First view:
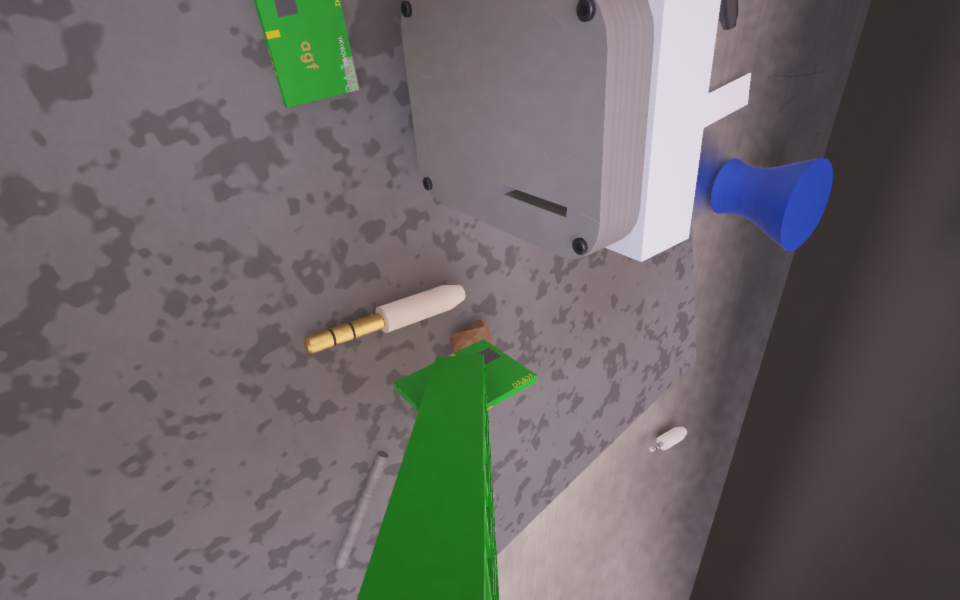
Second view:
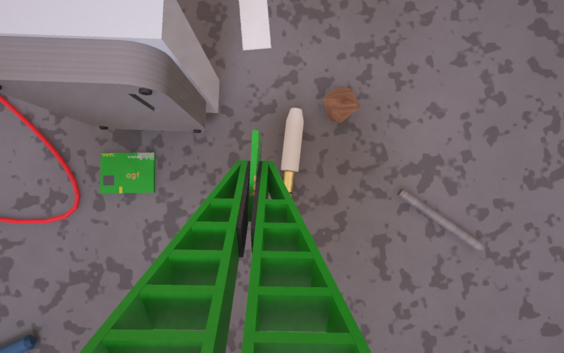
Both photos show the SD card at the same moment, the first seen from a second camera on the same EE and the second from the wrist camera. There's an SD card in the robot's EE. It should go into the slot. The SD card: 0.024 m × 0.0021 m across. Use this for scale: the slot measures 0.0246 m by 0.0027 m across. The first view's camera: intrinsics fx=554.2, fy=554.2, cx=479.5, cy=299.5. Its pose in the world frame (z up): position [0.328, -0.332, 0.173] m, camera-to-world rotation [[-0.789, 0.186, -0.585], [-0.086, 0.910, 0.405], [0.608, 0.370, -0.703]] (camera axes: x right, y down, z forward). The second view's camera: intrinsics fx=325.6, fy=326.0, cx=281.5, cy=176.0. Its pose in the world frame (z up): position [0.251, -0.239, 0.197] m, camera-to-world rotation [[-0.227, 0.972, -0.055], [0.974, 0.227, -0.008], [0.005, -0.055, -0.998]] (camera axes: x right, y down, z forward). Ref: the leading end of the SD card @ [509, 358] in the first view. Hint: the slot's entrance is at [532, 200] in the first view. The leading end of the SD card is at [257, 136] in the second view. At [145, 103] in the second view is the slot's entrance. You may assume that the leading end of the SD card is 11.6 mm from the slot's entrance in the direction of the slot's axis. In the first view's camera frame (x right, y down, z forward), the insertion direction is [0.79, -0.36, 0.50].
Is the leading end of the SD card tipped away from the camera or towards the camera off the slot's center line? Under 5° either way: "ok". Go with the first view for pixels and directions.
ok
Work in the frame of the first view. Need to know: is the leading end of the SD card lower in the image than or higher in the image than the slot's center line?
lower
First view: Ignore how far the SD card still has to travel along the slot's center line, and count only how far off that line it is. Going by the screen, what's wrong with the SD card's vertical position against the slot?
It's low
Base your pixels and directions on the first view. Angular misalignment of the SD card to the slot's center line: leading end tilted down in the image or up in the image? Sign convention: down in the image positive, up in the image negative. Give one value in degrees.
1
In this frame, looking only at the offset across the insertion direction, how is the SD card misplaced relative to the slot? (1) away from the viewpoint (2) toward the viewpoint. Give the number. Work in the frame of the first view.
1
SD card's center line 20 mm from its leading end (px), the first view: [453, 388]
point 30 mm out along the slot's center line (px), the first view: [437, 234]
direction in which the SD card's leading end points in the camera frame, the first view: [0.79, -0.35, 0.51]
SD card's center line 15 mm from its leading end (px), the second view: [255, 174]
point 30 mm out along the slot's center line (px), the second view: [141, 179]
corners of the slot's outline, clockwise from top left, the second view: [127, 93], [135, 94], [160, 111], [154, 111]
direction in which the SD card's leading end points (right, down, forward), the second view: [0.05, -1.00, 0.06]
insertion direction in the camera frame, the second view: [0.03, -1.00, 0.06]
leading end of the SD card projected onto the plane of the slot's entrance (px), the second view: [259, 106]
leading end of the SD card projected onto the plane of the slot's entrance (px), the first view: [539, 342]
